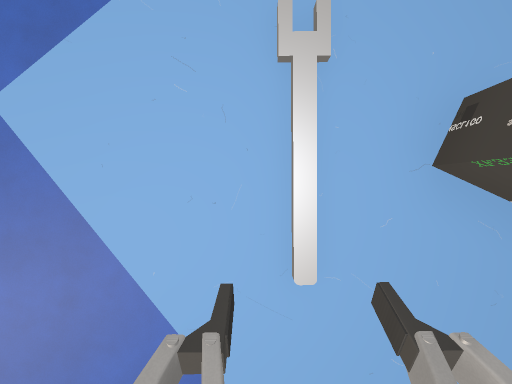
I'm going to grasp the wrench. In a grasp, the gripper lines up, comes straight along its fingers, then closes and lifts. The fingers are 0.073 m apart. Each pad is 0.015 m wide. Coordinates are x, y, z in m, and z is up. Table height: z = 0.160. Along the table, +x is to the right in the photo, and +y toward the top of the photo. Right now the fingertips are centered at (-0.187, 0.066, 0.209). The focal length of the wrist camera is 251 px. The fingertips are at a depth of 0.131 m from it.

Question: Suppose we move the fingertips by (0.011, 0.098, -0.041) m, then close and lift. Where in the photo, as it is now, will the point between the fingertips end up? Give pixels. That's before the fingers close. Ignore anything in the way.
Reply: (309, 123)

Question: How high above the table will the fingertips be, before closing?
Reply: 0.008 m

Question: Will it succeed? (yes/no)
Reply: yes

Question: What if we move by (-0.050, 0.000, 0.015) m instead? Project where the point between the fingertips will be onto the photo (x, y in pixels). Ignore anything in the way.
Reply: (202, 307)

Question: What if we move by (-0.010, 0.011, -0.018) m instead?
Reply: (281, 261)

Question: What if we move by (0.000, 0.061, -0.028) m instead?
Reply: (295, 177)

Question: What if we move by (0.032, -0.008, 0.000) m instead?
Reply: (363, 307)
